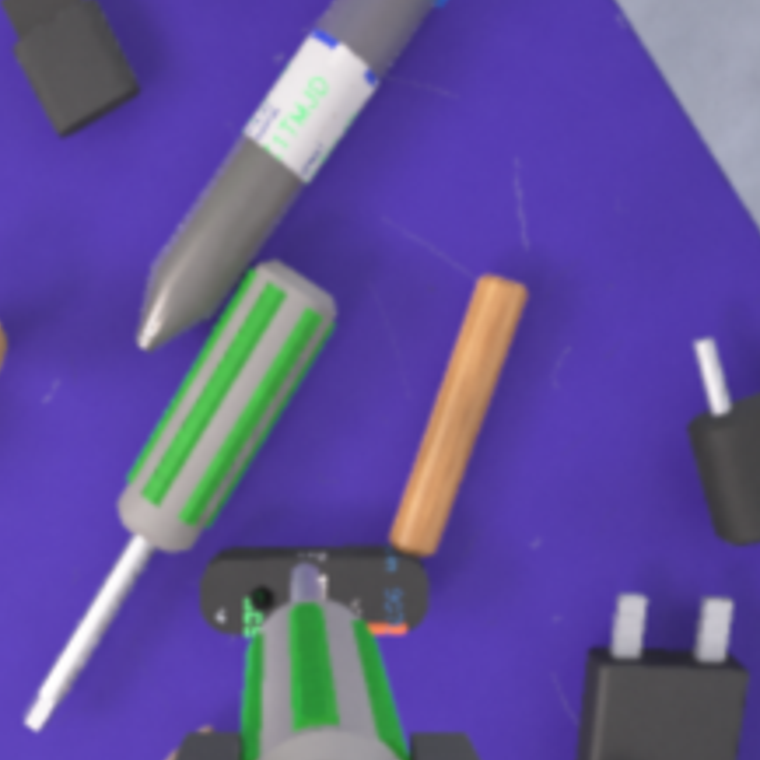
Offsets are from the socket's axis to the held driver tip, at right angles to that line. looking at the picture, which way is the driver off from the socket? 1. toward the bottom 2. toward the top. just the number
2
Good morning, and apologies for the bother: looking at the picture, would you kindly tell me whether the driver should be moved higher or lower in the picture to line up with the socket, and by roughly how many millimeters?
Lower, by 11.7 mm
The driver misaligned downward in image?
No
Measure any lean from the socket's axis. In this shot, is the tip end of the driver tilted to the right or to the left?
It's tilted to the left.
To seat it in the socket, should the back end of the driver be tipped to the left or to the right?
left
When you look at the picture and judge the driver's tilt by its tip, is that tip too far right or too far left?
The tip is too far left.
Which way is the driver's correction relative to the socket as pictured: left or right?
Left
